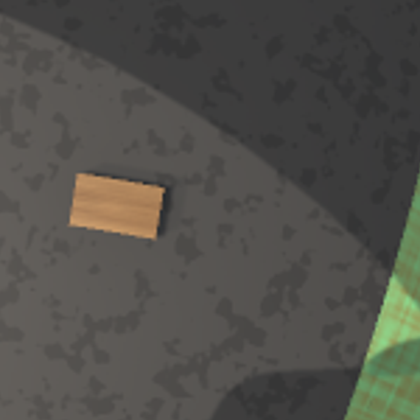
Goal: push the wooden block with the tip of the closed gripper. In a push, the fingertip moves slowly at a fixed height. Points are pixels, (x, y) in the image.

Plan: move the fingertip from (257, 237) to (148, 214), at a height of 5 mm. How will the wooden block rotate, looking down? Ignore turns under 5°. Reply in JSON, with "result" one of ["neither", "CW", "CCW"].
{"result": "neither"}

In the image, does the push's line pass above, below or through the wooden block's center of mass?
Through it
